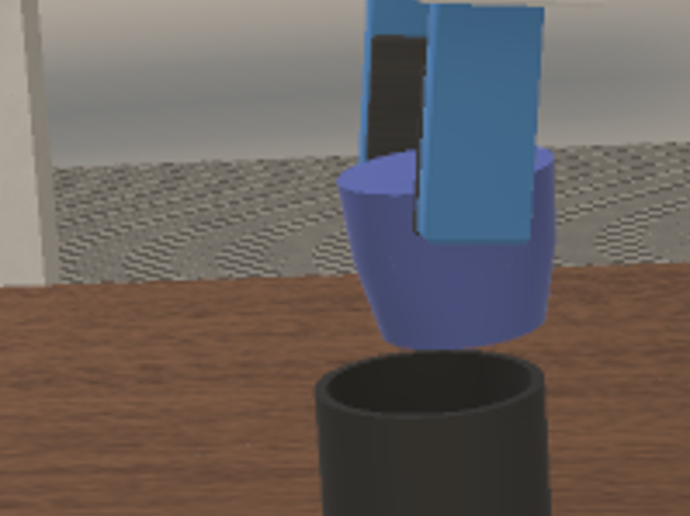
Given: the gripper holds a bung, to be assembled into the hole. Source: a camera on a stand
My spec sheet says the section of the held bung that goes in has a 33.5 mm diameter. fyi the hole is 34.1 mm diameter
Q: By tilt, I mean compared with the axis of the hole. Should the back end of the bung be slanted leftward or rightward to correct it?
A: It should be slanted rightward.

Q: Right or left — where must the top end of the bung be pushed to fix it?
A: It must be pushed to the right.

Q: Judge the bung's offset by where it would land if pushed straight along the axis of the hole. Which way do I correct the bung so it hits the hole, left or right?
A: left

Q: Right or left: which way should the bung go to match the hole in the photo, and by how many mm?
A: Left, 6.1 mm
